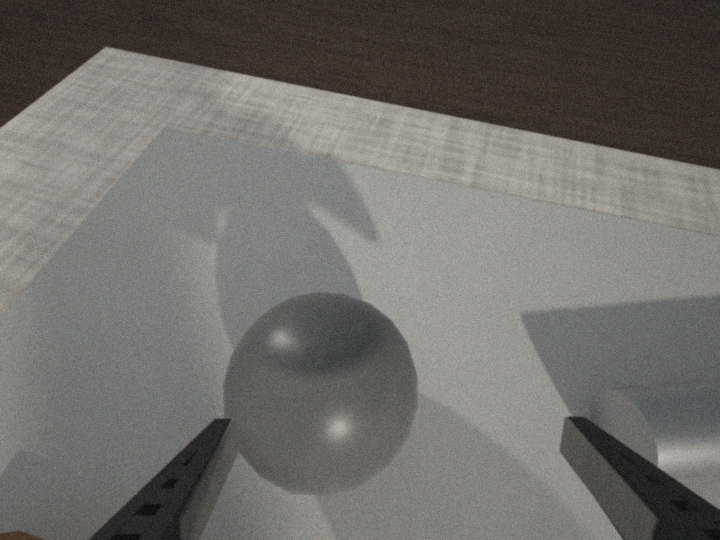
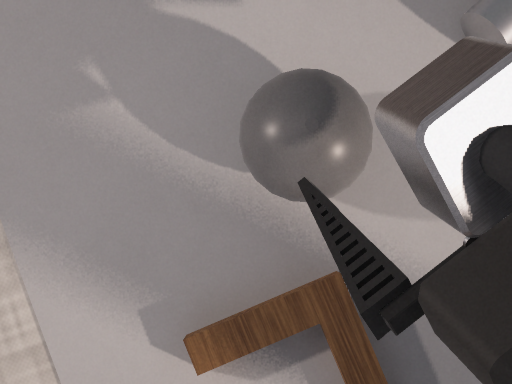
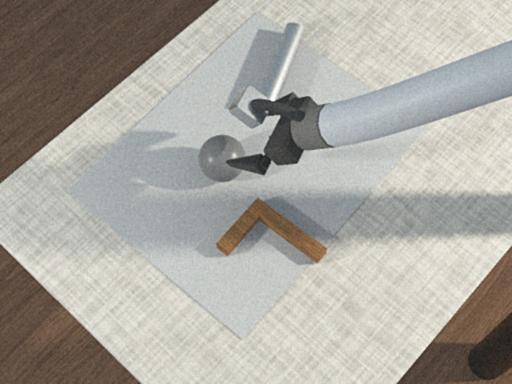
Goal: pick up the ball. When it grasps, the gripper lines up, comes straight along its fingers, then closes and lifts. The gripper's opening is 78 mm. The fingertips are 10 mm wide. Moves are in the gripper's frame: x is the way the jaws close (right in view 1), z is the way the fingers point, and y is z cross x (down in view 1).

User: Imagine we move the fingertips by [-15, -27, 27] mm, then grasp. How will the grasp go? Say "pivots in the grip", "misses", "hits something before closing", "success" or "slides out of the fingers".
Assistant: misses

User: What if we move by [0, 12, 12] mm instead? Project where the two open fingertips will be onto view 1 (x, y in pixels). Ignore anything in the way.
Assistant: [254, 443] and [531, 441]

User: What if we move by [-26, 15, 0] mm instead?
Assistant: [137, 487] and [450, 485]

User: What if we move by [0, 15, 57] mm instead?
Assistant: [285, 370] and [478, 369]

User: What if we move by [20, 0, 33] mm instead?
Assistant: [329, 366] and [565, 365]

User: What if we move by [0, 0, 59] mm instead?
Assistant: [284, 334] and [480, 333]

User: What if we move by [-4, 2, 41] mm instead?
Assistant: [264, 359] and [486, 358]

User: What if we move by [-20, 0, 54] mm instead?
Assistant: [231, 339] and [433, 338]
